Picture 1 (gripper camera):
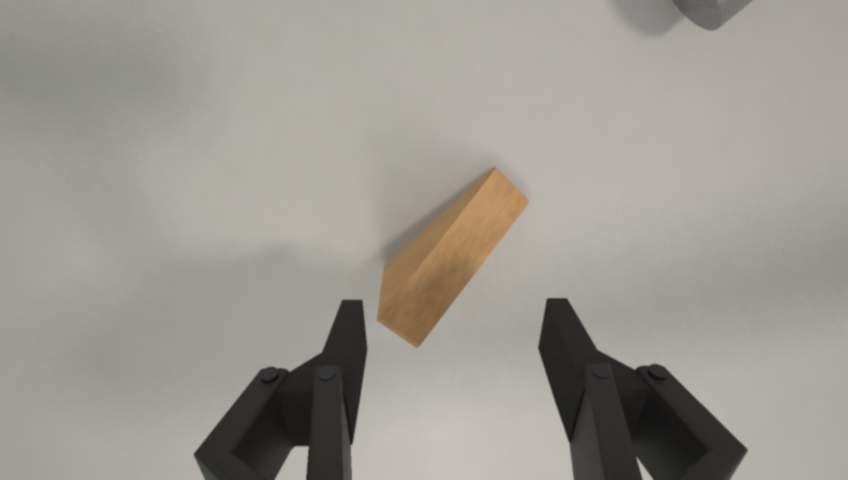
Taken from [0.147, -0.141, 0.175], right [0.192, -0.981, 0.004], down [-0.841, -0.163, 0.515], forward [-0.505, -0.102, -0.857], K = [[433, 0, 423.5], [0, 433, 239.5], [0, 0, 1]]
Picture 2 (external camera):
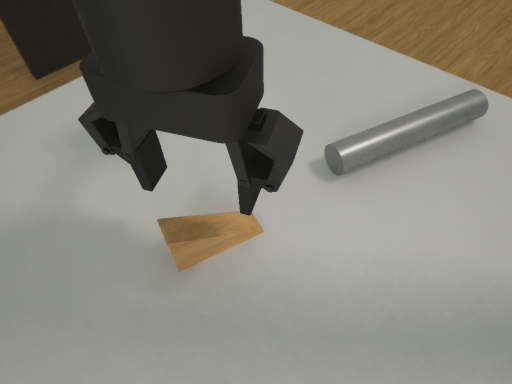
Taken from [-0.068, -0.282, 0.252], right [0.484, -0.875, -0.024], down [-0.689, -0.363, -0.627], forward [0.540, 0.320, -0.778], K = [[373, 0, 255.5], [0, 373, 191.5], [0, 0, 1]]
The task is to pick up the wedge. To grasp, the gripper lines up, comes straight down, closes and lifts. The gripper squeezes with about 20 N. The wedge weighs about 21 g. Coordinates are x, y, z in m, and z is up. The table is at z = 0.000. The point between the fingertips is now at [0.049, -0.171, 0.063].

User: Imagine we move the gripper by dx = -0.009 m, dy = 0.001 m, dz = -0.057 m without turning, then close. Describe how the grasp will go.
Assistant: It's held firmly, and lifts cleanly.

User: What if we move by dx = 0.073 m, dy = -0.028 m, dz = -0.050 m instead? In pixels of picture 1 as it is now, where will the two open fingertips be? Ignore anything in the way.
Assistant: [481, 94] and [648, 93]

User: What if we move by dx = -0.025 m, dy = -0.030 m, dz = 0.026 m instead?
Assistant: [437, 449] and [623, 448]
